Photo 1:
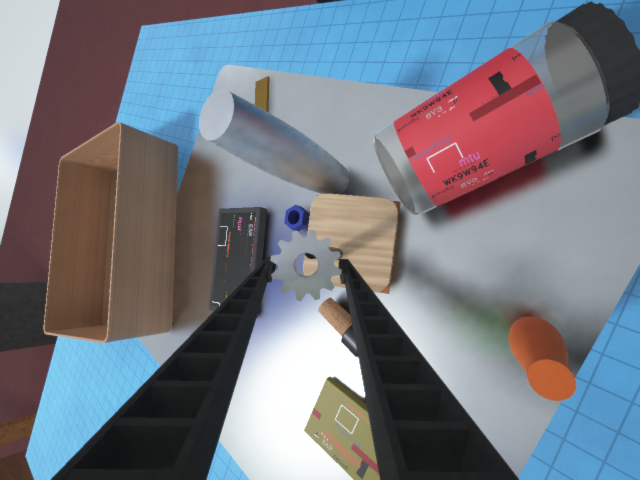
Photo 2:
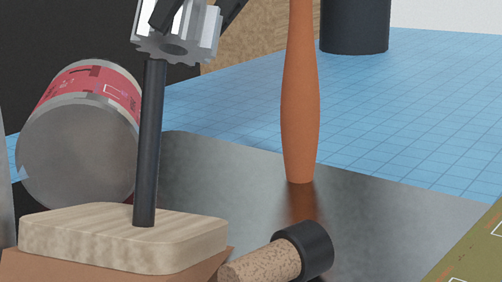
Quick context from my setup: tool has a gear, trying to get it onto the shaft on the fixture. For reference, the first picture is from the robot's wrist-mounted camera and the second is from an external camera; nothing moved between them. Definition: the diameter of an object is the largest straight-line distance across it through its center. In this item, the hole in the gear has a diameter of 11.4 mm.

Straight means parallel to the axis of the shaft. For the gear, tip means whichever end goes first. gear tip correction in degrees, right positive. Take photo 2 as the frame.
6

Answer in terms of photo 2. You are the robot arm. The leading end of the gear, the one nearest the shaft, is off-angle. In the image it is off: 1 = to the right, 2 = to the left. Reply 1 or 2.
2

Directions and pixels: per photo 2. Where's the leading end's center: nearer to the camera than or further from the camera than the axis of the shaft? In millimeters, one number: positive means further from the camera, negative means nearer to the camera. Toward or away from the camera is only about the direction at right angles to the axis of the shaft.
-3.5

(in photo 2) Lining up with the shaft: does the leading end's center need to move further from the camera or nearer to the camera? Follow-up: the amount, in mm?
further, 3.5 mm

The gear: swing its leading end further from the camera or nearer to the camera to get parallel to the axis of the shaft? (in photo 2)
further

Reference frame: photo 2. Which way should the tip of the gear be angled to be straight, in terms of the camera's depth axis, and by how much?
Away from the camera, 15°
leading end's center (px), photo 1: [306, 264]
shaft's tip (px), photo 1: [311, 250]
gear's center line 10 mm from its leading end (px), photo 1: [306, 264]
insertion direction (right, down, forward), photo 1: [0.26, 0.07, 0.96]
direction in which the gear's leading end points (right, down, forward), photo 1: [-0.02, 0.06, 1.00]
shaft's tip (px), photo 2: [155, 61]
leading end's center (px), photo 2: [173, 49]
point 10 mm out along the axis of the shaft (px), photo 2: [157, 35]
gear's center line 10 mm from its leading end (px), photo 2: [178, 25]
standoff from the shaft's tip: 4.8 mm
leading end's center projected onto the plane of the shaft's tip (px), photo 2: [172, 62]
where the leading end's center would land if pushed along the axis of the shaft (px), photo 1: [309, 264]

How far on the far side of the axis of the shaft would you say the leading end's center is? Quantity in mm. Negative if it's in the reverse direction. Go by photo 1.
+0.7
